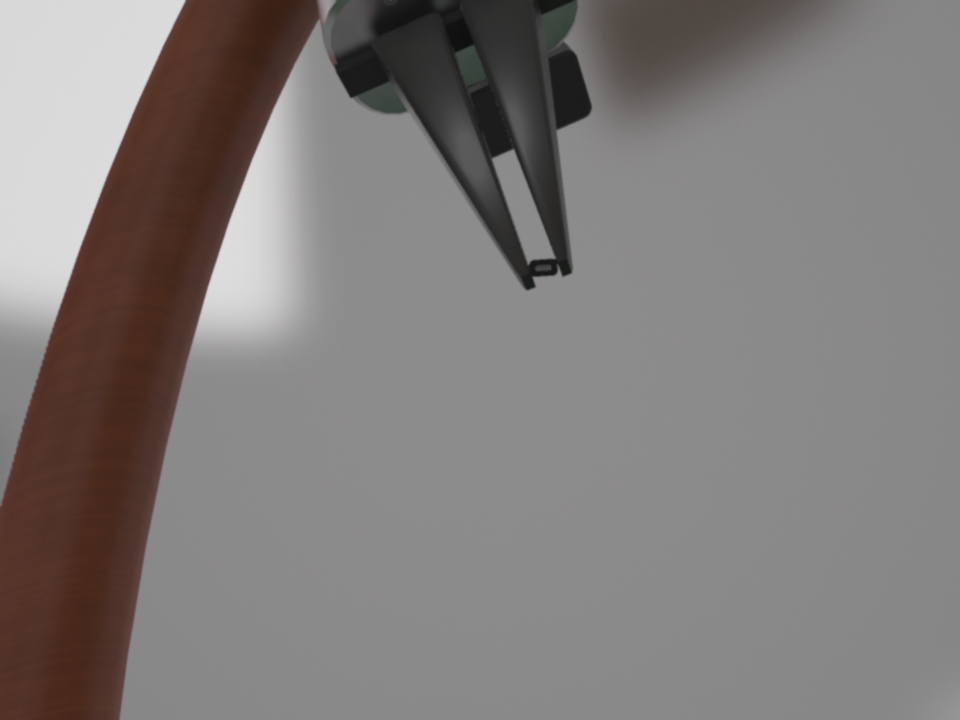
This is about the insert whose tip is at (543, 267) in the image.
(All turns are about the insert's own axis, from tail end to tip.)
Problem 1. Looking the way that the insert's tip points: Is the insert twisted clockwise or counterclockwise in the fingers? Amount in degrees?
Counterclockwise, 17°
